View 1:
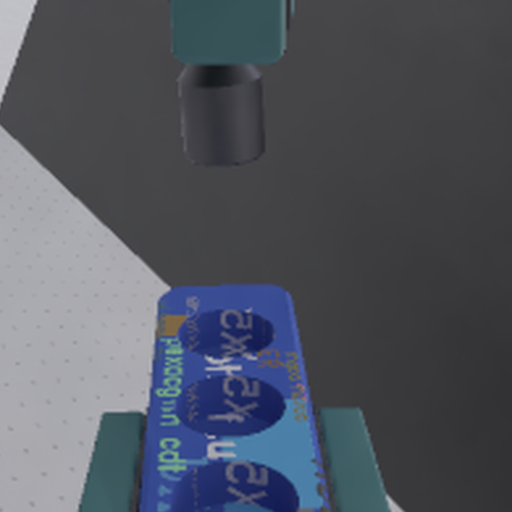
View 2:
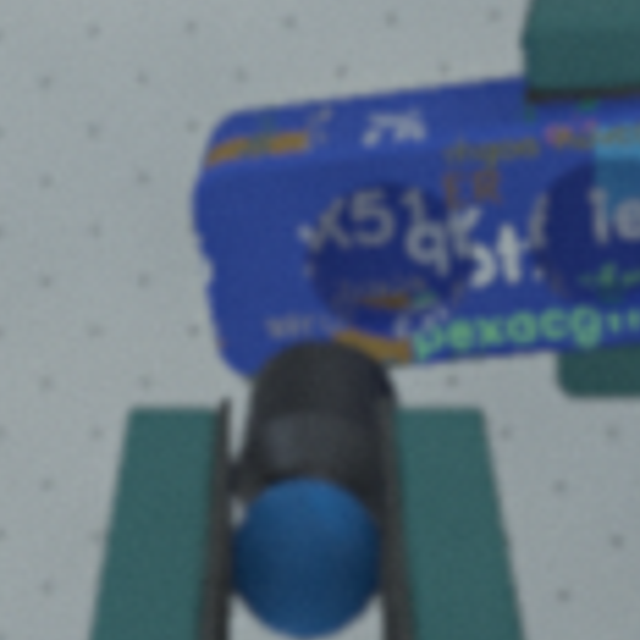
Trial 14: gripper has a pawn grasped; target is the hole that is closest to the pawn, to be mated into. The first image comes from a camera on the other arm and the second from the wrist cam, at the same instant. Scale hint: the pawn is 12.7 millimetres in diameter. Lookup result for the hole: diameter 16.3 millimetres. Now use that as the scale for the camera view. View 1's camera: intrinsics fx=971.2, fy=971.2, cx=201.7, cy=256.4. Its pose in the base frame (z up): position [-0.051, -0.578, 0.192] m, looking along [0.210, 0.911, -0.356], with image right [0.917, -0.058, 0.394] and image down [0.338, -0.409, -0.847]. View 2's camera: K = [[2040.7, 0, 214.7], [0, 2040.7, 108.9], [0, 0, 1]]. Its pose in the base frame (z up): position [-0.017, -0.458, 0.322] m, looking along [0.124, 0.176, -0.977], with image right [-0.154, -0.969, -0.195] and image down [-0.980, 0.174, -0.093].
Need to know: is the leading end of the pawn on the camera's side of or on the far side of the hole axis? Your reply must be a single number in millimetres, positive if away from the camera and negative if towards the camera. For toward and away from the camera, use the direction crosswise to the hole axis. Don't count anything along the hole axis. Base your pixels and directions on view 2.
0.6
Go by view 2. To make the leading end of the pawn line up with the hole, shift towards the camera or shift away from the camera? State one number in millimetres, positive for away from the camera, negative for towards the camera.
-0.6
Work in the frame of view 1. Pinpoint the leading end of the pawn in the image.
(225, 154)
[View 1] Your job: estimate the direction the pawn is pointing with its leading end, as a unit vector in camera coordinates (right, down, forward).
[0.08, 0.91, 0.40]
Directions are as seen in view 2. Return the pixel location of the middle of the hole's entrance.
(390, 261)
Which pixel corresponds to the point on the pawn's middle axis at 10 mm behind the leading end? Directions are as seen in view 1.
(220, 92)
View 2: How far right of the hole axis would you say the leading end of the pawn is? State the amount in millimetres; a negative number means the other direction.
-4.7
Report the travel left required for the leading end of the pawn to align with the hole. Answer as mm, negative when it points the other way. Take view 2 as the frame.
-4.7
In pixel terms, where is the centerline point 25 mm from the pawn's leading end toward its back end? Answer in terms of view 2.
(303, 581)
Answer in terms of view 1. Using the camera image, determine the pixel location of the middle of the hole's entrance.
(226, 332)
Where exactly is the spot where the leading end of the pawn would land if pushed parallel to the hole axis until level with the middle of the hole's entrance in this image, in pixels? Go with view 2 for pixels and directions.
(341, 262)
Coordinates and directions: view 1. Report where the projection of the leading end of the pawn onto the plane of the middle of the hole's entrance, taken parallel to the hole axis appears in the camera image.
(228, 319)
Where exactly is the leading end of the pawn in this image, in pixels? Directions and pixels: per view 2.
(324, 402)
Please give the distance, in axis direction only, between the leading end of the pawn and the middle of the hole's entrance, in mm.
29.2 mm
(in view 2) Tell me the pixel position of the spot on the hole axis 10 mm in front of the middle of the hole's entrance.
(388, 305)
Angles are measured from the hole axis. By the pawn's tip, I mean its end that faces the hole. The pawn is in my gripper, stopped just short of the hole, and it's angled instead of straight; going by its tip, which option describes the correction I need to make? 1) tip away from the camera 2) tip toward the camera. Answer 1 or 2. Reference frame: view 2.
1
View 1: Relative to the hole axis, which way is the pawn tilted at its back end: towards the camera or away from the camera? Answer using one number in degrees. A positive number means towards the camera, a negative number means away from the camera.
-0.7
